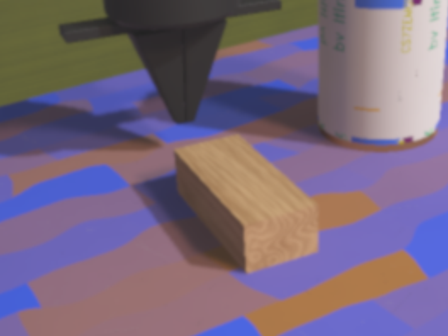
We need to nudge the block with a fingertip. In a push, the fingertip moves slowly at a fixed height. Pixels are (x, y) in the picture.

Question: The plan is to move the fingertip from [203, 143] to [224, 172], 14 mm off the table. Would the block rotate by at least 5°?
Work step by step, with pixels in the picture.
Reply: In the picture, it goes mostly down.
The center of mass is at [241, 197].
The push's line passes through the center of mass.
Pushing down, through the center of mass, slides it with almost no turn.
Answer: No
